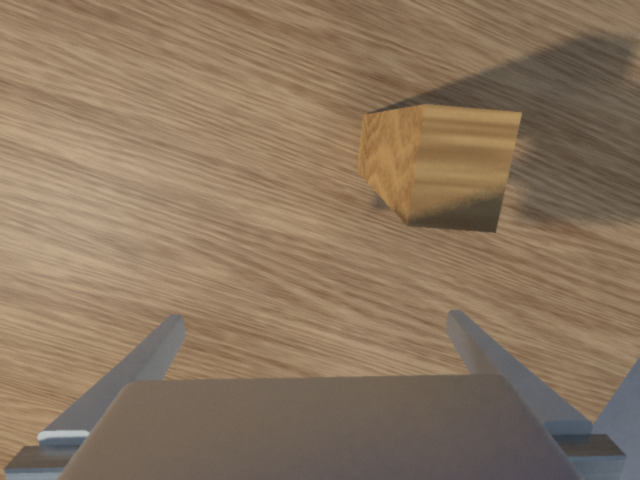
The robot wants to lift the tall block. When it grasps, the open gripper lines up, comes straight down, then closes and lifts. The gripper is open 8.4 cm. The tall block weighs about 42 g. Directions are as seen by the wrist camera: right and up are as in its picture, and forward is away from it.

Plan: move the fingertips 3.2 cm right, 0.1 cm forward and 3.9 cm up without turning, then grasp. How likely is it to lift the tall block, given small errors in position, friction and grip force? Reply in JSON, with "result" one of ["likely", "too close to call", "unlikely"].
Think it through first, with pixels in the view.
Open fingertips: [284, 204] and [543, 201]
Their height above the table: 8.1 cm
Way in: clear.
The fingers overlap it by 3.2 cm from their tips.
Width at the pads: 2.2 cm
Once gripped, the pads press on it head-on.
Weight: about 42 g
Center of mass: [406, 153], 1.3 cm horizontally from the middle of where it's gripped
The pads can hold that.
Answer: {"result": "likely"}
